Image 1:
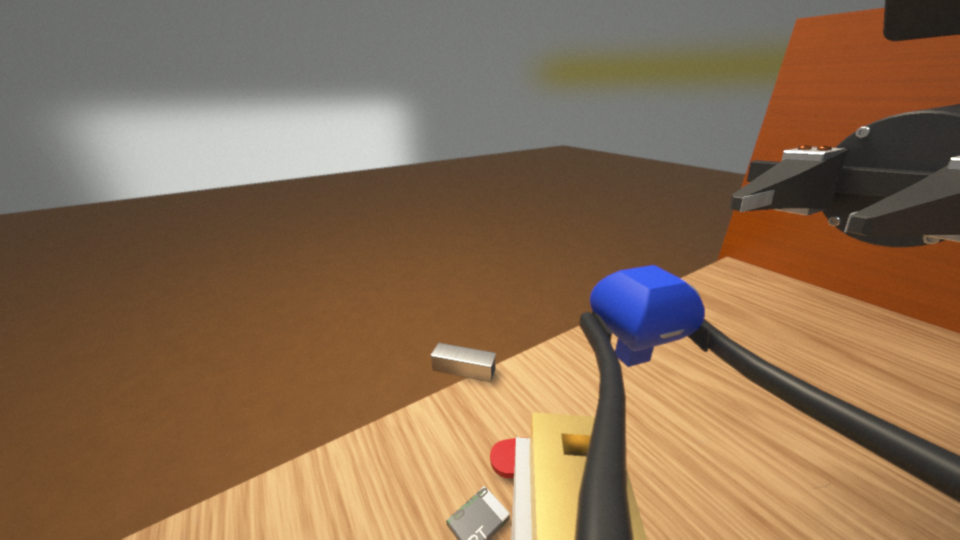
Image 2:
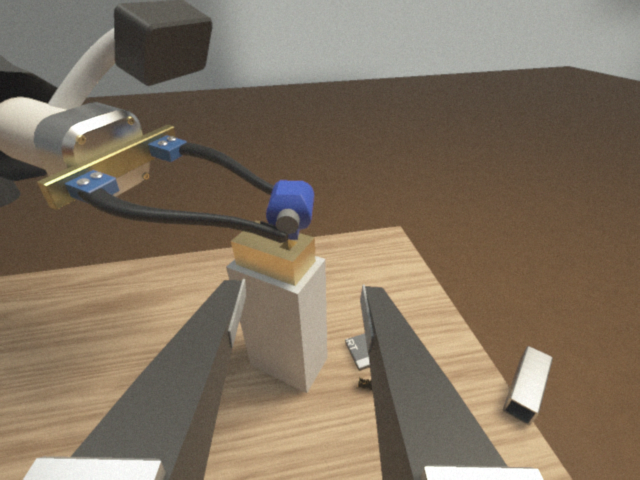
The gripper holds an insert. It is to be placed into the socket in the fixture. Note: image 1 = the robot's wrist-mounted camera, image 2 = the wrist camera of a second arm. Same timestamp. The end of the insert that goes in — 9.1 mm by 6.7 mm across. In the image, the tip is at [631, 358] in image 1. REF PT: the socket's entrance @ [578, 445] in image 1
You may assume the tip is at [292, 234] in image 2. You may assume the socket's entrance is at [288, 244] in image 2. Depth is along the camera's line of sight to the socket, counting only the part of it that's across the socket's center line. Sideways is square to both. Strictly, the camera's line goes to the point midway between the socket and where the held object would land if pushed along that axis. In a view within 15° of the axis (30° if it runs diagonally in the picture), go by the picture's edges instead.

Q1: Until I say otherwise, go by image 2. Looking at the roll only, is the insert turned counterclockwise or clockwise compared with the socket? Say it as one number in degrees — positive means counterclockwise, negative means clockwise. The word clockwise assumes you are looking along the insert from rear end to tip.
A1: 25

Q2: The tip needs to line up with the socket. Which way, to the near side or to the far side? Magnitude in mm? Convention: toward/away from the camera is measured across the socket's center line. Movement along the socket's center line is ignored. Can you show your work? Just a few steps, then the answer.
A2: Image 2: tip at [292, 234], socket at [288, 244]
Image 1: tip at [631, 358], socket at [578, 445]
Let g be the gap along the axis, d the offset away from image 2's camera, and s the offset to the right in image 2
s ≈ 3.3 mm
In image 2 it looks 5.2 mm out along the axis: 0.8 g + 0.6 d - 0.01 s = 5.2
In image 1 it looks 30.5 mm out along the axis: 0.62 g - 0.62 d + 0.49 s = 30.5
Solving: g = 23.7 mm, d = -22.9 mm
Answer: 22.9 mm to the far side

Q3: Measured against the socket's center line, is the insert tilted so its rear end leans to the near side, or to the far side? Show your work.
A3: If it were straight, the insert would be seen about 55° from end-on
It's seen about 52° from end-on
Its rear end leans 55 - 52 = 3° to the near side, so its tip points to the far side
Answer: Near side

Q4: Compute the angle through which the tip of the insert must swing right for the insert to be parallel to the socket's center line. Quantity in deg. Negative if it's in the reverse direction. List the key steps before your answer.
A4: Tip at [292, 234]
30 mm back along its center line: [290, 187]
If it were straight, that would be at [288, 186]
The difference has a component of 1.5 px right
At about 1.99 px/mm, that's 1.5 / 1.99 = 0.8 mm
Its rear end leans asin(0.8 / 30) = 2° that way, so its tip points left
Answer: 2

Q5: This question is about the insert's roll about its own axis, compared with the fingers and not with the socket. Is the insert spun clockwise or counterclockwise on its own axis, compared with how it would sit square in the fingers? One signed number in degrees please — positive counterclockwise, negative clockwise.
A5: 20

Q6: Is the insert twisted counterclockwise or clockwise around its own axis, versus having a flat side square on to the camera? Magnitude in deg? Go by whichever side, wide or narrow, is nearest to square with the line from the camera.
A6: Can't tell exactly from this view: somewhere between 32° clockwise and 3° clockwise. A closer look or another angle would help.
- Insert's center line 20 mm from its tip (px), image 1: [644, 306]
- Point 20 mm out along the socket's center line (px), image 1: [586, 401]
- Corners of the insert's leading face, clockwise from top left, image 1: [614, 355], [635, 350], [649, 361], [627, 367]
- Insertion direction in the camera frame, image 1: [0.01, 0.89, 0.46]
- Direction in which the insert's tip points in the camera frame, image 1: [-0.01, 0.91, 0.42]
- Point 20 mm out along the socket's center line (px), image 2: [285, 219]
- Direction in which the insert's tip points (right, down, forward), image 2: [-0.01, 0.78, 0.63]
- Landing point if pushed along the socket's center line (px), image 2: [295, 267]
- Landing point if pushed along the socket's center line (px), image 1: [619, 409]

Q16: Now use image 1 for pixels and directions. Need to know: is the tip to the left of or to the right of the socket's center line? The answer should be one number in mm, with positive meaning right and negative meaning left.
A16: 10.5

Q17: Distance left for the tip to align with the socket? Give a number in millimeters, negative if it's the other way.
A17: 10.5
